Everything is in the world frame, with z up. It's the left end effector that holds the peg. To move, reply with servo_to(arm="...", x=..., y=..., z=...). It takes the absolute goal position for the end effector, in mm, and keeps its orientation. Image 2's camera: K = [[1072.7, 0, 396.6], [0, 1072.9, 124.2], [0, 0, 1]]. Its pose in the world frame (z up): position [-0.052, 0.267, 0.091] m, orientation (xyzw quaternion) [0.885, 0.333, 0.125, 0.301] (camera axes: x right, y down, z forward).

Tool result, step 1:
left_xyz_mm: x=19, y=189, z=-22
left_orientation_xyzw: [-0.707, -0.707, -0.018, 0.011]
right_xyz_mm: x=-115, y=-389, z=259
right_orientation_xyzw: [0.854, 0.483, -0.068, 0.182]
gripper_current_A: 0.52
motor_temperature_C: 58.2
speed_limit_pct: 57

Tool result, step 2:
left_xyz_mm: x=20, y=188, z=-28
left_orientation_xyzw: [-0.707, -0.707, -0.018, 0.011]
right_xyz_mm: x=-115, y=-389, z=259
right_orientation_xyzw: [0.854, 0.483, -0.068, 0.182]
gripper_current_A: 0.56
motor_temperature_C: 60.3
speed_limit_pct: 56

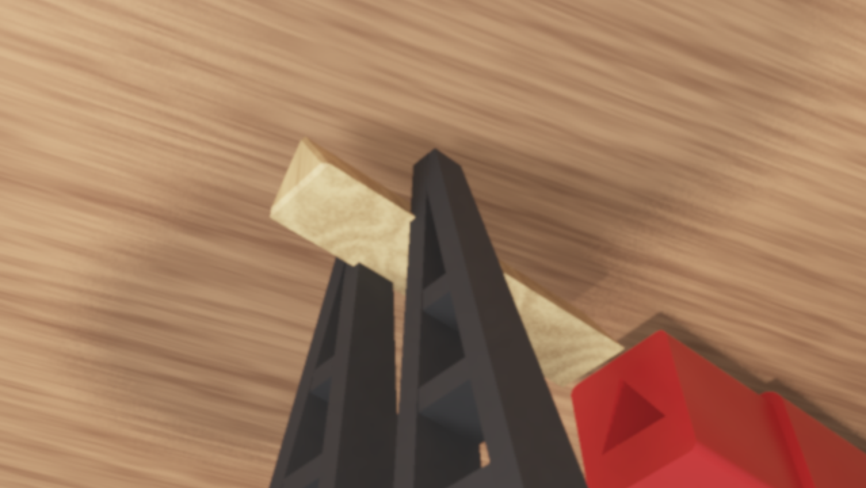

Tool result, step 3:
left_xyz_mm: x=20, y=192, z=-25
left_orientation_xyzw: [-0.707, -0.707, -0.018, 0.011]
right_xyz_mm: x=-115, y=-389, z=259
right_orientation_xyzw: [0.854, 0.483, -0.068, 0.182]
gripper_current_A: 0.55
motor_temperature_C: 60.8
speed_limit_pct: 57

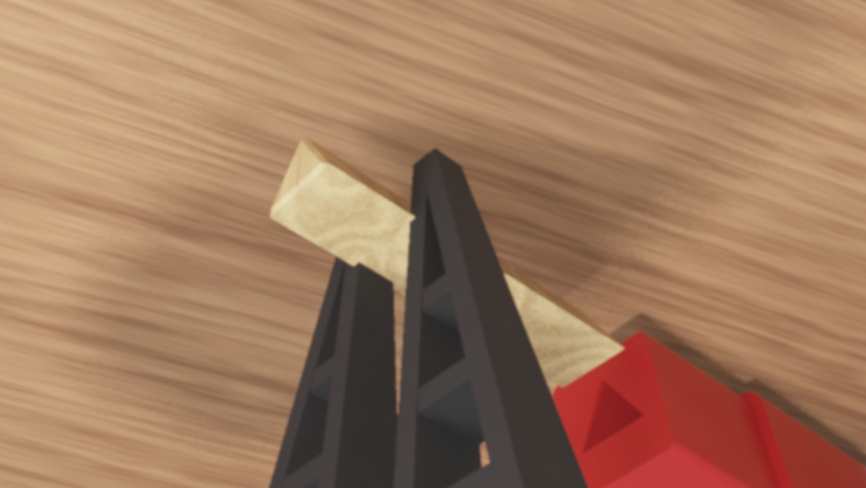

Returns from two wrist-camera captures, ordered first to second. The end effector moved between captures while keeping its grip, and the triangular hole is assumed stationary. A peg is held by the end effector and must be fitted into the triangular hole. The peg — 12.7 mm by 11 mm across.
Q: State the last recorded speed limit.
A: 57%
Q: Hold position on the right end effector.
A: servo_to(arm="right", x=-115, y=-389, z=259)
